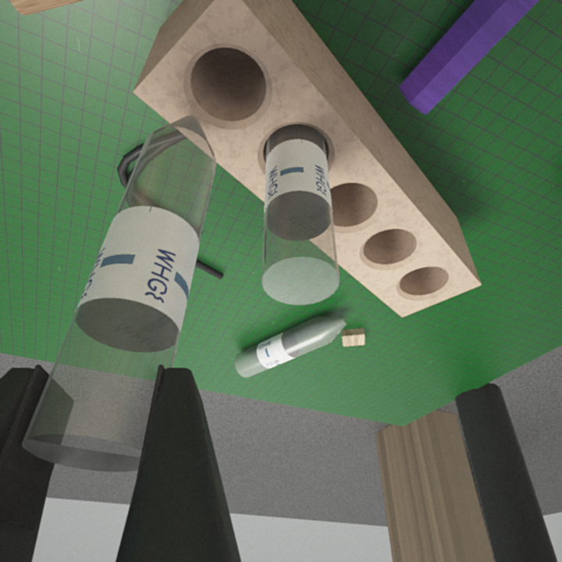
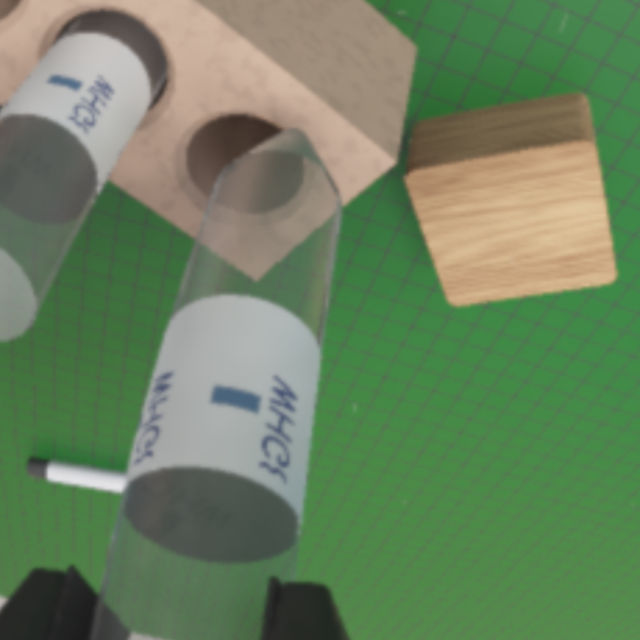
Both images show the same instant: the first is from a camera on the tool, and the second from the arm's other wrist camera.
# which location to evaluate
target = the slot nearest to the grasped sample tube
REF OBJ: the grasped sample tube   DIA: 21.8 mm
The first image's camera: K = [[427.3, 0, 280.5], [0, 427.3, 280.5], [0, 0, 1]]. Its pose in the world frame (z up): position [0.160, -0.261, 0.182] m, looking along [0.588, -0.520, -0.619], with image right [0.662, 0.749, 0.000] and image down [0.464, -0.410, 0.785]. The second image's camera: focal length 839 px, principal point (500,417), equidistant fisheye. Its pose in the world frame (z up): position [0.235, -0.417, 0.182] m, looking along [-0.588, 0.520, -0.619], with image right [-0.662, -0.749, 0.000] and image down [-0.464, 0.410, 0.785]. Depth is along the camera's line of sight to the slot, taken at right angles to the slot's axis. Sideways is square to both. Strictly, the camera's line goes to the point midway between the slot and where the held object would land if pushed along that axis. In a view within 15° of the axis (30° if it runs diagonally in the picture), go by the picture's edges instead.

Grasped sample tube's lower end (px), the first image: (191,122)
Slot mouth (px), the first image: (228,90)
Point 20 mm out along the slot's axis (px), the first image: (222,125)
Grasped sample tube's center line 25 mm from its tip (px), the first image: (176,170)
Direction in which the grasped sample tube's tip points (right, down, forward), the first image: [0.04, -0.78, 0.62]
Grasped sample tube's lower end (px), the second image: (294,140)
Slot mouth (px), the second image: (242,171)
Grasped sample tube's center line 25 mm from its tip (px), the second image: (271,225)
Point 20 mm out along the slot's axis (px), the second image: (217,236)
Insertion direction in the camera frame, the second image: [0.00, -0.79, 0.62]
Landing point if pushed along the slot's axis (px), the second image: (298,128)
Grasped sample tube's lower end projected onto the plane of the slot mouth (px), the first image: (192,116)
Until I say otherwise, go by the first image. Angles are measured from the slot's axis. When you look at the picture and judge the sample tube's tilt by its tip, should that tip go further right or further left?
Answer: The tip should go further left.
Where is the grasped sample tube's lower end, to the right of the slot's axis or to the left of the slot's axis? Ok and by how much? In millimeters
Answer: 9 mm left
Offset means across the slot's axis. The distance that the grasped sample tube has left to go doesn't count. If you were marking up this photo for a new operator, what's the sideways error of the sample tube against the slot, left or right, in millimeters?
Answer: Left, 9 mm
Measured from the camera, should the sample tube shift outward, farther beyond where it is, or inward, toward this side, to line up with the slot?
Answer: Inward
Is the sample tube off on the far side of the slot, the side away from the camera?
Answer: Yes
